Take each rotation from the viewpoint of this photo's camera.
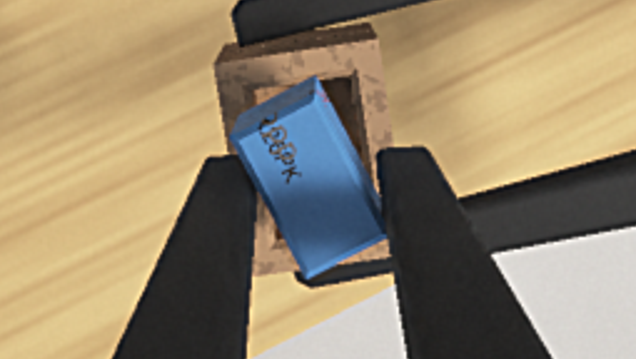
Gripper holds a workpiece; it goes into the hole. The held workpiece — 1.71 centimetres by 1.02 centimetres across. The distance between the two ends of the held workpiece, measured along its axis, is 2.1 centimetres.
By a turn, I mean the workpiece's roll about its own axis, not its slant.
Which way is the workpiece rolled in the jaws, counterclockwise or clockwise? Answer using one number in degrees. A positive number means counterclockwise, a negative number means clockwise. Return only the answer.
+25.1

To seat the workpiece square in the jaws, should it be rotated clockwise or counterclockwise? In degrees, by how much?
25.1° clockwise
